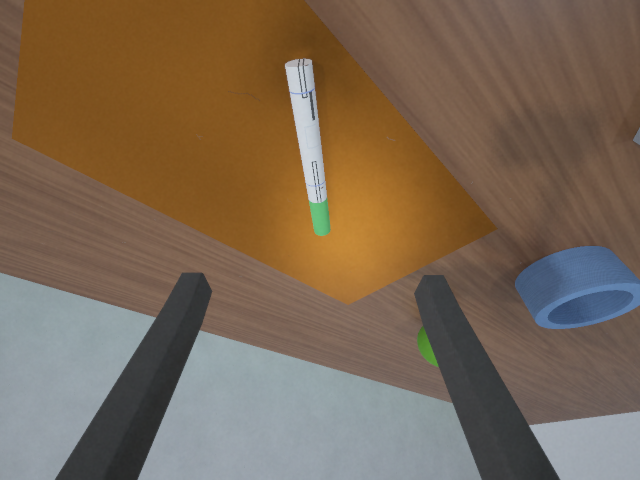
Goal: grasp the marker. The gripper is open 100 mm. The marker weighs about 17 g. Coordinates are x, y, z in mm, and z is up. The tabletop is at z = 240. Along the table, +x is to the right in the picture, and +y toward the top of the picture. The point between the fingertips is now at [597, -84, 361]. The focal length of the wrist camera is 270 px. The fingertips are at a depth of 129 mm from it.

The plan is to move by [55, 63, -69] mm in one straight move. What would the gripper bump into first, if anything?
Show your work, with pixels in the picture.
Path of the gripper's tip: [314, 284] to [428, 89]
Height above the table: 121 mm to 52 mm
Nothing is in the way.
Answer: Nothing

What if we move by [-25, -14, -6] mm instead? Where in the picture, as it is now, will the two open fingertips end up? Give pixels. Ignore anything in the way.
[171, 289] and [361, 290]

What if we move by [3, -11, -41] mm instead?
[237, 236] and [401, 238]
